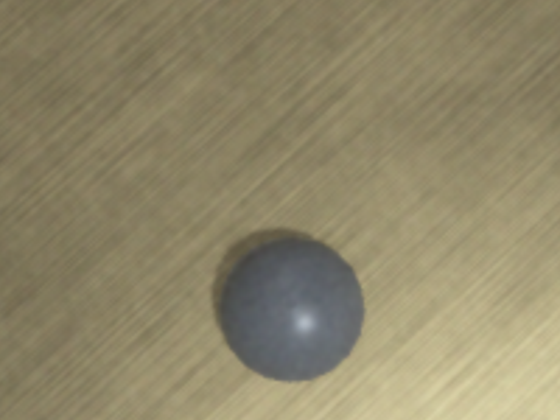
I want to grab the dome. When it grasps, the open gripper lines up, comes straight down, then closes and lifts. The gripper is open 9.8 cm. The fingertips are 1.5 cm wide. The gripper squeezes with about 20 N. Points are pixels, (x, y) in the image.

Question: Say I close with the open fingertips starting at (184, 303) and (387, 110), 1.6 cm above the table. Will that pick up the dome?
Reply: No
